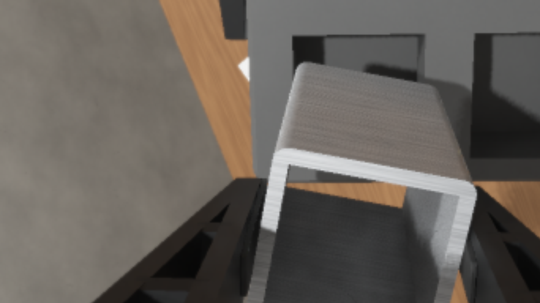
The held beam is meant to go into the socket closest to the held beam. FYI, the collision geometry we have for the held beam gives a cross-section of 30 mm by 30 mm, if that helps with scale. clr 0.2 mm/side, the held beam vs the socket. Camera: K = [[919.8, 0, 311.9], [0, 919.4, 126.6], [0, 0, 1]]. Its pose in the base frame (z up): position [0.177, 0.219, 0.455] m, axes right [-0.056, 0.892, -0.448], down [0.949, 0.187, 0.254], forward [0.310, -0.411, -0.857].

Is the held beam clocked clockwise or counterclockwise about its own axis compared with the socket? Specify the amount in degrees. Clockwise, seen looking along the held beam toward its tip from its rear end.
clockwise, 11°
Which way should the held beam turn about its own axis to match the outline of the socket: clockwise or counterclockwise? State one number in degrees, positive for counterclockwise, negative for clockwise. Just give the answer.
11
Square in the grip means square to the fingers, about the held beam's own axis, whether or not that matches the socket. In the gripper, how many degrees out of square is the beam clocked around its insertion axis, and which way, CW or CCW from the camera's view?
9° CW
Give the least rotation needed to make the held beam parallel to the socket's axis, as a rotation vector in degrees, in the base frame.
[-1, 2, -1]
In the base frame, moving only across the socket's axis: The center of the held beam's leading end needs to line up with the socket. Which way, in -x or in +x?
-x
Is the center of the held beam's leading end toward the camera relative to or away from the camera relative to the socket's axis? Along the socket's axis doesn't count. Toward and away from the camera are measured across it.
away
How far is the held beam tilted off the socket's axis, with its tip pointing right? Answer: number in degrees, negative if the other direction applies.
1
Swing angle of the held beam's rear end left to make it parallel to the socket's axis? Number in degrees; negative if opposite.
-1
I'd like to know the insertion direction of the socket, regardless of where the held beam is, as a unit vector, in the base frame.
[0.00, -0.43, -0.90]
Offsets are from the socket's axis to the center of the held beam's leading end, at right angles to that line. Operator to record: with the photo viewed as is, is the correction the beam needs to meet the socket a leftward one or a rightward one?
Rightward
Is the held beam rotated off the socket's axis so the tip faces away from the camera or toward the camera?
away
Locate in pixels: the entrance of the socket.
(358, 98)
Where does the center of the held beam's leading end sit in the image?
(355, 141)
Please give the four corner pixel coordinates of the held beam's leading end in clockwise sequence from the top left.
(297, 60), (441, 87), (410, 220), (273, 194)
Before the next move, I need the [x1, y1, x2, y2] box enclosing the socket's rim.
[292, 33, 425, 160]
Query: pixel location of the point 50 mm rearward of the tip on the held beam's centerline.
(357, 233)
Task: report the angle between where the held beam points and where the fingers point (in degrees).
0°
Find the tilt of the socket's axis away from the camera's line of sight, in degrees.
16°
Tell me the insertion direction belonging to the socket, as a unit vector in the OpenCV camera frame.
[0.02, -0.31, 0.95]
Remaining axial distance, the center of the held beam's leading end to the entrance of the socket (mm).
23 mm
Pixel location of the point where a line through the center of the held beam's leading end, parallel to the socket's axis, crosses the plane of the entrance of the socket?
(353, 110)
